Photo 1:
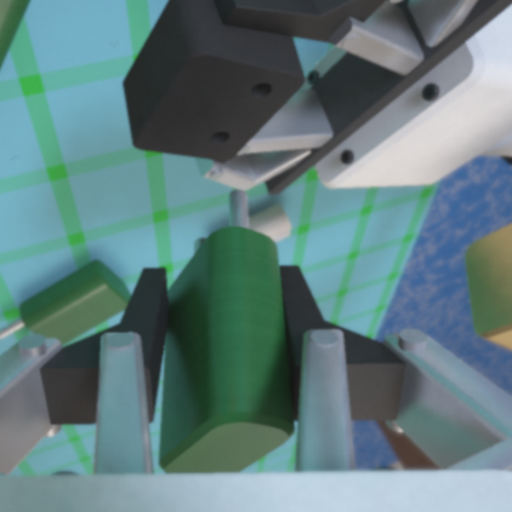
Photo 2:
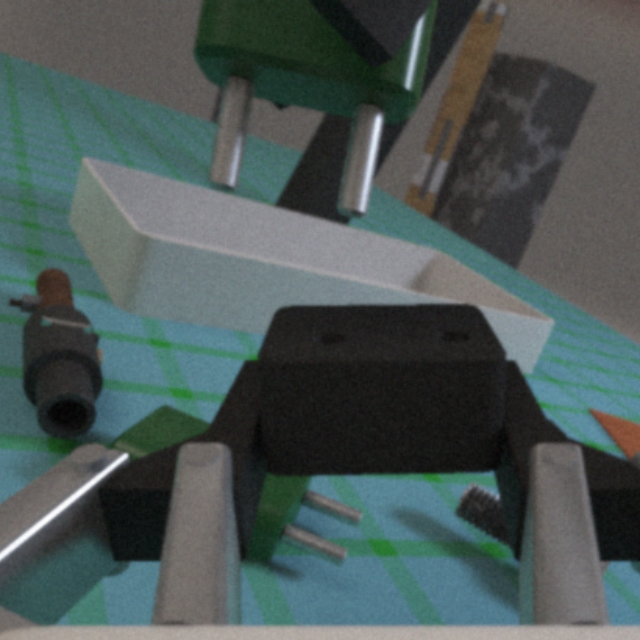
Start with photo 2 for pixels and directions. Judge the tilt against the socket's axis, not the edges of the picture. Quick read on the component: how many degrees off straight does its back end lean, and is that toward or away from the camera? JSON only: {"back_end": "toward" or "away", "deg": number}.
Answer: {"back_end": "away", "deg": 18}
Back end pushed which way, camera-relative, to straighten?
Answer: Toward the camera.
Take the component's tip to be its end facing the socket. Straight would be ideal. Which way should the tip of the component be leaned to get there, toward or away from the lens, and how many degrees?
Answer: Away from the lens, 18°
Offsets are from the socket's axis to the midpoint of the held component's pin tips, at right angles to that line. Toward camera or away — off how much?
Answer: 1.7 mm away from the camera.
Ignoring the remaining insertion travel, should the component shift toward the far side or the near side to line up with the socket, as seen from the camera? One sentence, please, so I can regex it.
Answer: It should shift toward the near side.
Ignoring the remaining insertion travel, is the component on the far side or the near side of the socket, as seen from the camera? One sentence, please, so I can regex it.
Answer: It is on the far side.
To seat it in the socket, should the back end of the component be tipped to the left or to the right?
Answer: left
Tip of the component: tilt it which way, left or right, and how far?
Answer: 12° to the right
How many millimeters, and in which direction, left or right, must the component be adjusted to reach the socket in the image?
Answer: 15.2 mm, right
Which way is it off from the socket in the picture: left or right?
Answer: Left
